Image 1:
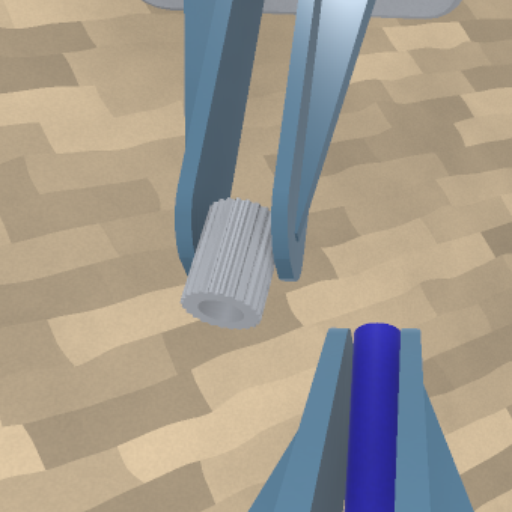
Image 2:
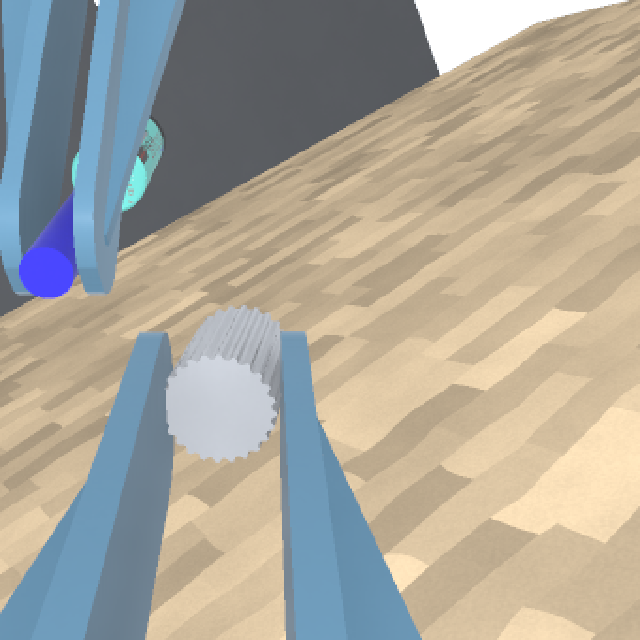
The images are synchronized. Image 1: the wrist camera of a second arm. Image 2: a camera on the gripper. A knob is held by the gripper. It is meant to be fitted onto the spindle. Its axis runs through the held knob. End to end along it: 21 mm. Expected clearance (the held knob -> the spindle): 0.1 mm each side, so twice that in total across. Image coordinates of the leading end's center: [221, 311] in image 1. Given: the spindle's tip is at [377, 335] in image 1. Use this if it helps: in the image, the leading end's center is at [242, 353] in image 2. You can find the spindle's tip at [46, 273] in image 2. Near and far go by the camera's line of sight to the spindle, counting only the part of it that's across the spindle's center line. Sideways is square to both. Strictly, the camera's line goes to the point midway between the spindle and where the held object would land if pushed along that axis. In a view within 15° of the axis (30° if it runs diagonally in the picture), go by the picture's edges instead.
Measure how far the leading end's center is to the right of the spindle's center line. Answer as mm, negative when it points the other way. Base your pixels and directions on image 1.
-28.6
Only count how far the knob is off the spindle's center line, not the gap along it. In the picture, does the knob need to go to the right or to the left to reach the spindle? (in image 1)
It needs to go to the right.
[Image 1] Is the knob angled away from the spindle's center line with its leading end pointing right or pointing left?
left
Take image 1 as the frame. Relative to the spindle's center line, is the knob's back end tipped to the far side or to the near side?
near side
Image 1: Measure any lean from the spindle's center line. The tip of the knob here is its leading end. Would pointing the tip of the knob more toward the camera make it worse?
No
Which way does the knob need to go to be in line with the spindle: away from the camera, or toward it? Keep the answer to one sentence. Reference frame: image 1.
It needs to go toward the camera.
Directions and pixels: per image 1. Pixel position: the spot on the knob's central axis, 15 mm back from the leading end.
[239, 246]
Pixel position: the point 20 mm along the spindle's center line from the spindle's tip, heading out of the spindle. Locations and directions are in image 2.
[14, 322]
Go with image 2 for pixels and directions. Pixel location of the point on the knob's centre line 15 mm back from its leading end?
[226, 390]
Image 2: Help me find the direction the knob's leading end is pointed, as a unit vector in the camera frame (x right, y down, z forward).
[0.07, -0.33, 0.94]
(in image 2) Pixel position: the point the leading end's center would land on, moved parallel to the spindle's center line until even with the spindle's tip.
[244, 326]
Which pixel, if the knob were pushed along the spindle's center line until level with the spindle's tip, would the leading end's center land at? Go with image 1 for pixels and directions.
[213, 358]
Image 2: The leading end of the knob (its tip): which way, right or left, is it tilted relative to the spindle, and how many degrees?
Right, 8°
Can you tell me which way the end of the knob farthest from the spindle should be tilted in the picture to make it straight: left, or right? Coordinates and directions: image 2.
Right
